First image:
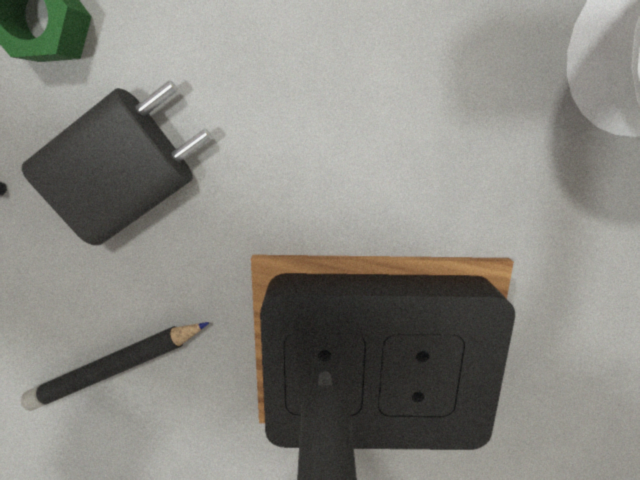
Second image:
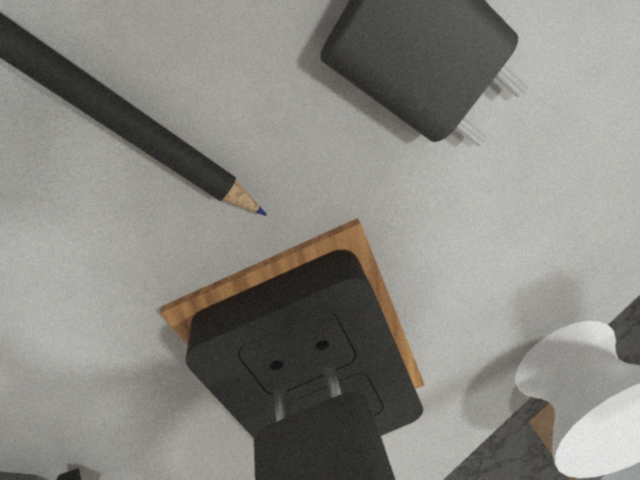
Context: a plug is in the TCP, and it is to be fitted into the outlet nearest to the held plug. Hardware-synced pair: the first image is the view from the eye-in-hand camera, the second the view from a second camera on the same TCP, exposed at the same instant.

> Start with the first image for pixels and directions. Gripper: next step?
It's lined up and straight, so guide it straight in.
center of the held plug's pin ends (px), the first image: (324,397)
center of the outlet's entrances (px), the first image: (324,376)
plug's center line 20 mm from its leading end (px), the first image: (325,443)
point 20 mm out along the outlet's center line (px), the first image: (324,414)
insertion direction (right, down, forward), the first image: [0.00, -0.32, 0.95]
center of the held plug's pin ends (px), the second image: (304,380)
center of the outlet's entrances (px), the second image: (299,355)
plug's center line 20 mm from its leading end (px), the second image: (313,433)
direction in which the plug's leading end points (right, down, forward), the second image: [-0.18, -0.50, 0.85]
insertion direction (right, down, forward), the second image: [-0.18, -0.49, 0.85]
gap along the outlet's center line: 12 mm
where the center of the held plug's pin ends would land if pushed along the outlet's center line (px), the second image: (299,355)
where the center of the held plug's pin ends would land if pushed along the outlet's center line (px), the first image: (324,375)
